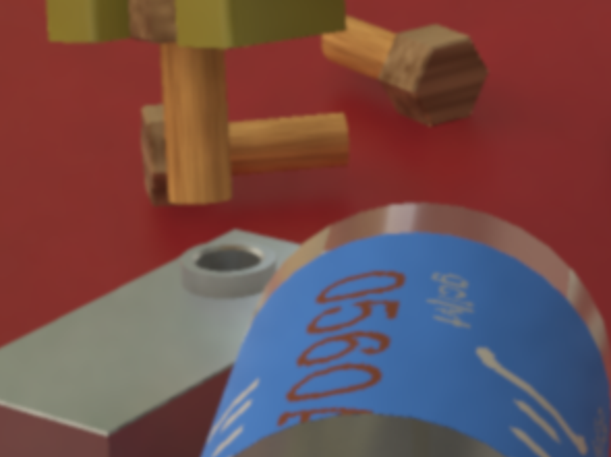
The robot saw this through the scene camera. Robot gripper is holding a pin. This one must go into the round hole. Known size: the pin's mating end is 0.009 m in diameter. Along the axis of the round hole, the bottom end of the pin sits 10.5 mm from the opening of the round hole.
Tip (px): (200,199)
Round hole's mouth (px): (228,258)
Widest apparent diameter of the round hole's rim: 66 px
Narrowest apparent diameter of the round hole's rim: 24 px
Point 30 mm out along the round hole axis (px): (219,58)
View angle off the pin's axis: 82°
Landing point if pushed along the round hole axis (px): (203,267)
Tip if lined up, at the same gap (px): (225,189)
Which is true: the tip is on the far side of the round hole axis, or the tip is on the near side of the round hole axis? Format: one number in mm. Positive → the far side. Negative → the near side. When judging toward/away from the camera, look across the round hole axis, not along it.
-3
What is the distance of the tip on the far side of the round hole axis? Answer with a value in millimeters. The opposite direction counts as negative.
-3
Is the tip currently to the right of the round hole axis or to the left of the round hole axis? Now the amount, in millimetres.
Left, 4 mm
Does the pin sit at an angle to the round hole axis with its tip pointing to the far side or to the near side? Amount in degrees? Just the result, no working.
Near side, 12°
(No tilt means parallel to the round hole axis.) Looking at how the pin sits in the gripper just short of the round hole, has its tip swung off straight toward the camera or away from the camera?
Its tip has swung 12° toward the camera.
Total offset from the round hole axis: 5 mm
